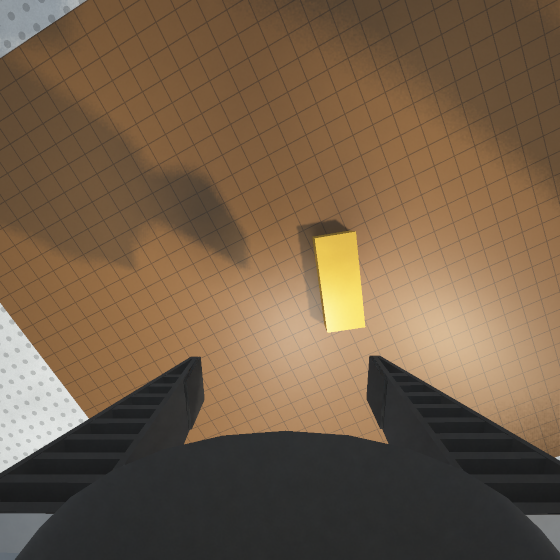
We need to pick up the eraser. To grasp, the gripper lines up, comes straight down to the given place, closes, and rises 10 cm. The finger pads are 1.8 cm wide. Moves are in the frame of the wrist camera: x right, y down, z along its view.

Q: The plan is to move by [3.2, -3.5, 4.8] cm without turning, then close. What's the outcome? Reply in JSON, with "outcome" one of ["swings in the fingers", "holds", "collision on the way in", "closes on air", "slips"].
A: {"outcome": "closes on air"}

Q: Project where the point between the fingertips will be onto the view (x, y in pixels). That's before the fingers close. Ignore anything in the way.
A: [341, 281]
